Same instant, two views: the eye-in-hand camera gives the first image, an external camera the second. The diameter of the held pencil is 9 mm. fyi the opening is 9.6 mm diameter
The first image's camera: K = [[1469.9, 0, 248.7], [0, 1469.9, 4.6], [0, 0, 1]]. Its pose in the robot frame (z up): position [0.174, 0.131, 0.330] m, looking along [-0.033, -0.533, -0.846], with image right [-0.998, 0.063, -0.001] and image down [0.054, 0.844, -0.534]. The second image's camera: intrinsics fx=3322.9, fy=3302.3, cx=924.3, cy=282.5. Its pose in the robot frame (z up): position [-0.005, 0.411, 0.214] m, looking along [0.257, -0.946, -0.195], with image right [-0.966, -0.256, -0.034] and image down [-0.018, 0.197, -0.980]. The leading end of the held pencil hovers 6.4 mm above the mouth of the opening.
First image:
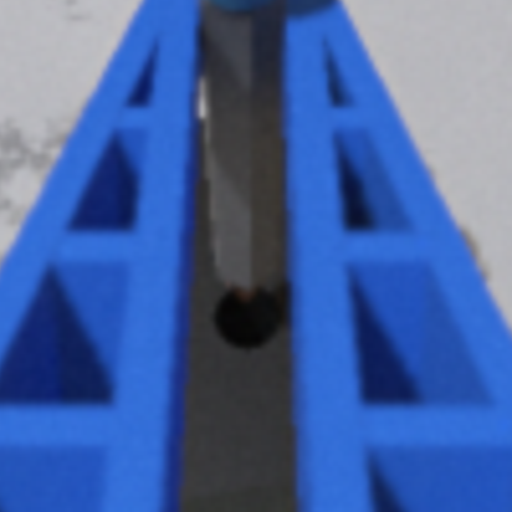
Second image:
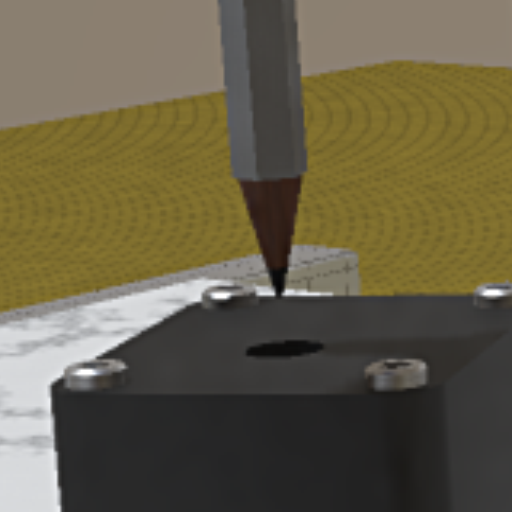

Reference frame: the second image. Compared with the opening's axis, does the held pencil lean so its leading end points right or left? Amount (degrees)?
0°
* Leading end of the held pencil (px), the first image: (246, 299)
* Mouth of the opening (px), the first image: (247, 316)
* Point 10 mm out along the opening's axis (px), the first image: (247, 290)
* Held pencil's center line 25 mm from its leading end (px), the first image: (245, 225)
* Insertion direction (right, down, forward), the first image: [0.00, 0.53, 0.85]
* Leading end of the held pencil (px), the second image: (279, 296)
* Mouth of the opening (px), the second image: (284, 349)
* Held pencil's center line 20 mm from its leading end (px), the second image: (266, 130)
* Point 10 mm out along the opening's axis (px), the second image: (278, 267)
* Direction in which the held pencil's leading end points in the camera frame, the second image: [0.04, 0.98, 0.19]
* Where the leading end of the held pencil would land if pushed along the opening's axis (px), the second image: (283, 349)
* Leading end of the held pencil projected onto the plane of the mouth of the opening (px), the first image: (246, 316)
